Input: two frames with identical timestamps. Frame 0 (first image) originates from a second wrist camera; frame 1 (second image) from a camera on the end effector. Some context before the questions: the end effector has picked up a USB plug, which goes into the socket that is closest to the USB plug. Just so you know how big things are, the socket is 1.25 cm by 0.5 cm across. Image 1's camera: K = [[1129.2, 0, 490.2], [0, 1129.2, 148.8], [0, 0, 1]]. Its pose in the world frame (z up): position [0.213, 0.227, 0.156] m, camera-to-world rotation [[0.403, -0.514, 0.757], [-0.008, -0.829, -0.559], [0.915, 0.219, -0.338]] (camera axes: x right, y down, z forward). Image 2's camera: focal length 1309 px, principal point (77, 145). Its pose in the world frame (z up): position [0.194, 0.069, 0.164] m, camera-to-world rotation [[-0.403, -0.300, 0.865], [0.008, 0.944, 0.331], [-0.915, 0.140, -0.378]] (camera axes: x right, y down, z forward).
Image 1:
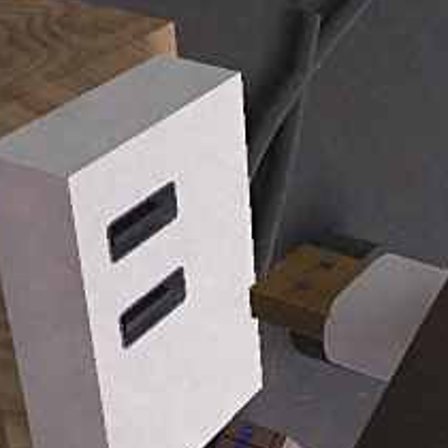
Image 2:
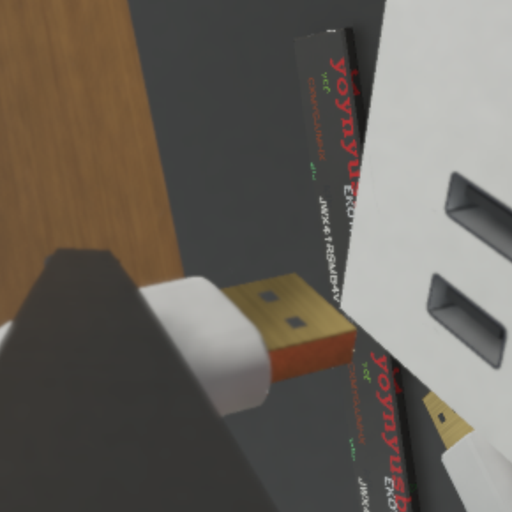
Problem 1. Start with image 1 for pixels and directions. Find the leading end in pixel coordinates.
(276, 278)
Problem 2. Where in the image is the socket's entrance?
(143, 221)
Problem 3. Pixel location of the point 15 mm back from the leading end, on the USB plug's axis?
(380, 312)
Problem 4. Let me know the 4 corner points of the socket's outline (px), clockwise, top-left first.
(108, 227), (172, 183), (175, 215), (113, 261)
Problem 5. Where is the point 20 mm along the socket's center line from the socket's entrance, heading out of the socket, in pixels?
(275, 260)
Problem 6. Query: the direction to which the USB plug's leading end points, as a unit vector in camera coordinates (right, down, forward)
[-0.91, -0.23, 0.35]
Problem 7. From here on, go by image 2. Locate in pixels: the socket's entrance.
(465, 320)
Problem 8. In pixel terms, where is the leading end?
(323, 316)
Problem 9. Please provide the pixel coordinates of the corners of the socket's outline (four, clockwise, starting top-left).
(435, 275), (505, 330), (497, 367), (428, 310)
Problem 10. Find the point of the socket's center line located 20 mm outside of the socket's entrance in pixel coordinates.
(319, 354)
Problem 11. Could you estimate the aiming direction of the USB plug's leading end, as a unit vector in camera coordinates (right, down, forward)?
[0.91, -0.15, 0.39]
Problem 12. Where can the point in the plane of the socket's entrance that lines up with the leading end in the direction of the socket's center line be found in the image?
(463, 285)
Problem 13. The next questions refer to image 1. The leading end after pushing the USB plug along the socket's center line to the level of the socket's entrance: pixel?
(153, 241)
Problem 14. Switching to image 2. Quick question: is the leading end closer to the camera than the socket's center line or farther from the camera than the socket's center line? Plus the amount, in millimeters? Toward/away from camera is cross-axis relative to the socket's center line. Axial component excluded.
Closer, 1.4 mm
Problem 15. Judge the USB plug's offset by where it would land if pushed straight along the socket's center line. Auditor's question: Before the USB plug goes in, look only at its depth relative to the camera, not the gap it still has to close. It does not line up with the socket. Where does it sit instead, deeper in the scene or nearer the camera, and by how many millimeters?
Nearer the camera, 1.4 mm
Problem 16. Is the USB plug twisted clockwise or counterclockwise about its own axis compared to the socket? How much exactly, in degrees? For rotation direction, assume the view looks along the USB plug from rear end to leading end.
Clockwise, 1°
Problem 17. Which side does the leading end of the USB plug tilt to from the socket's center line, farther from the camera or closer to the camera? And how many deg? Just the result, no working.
Farther, 1°
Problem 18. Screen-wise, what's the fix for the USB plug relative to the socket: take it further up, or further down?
Take it further down on the screen.
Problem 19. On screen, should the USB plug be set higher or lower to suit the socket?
lower
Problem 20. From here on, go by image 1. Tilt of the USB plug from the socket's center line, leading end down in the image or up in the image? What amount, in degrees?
Up, 1°
